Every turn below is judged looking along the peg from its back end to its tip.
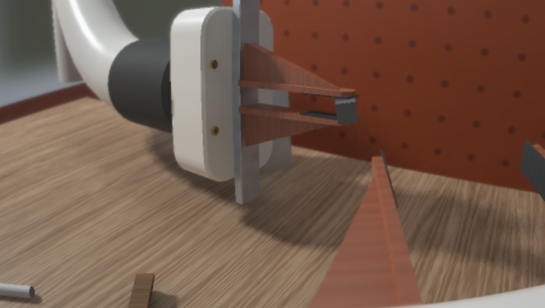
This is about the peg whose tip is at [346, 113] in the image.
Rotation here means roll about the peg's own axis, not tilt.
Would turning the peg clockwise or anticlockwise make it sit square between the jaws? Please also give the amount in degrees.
Anticlockwise, 8.9°

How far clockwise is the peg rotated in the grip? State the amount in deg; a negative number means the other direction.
8.9
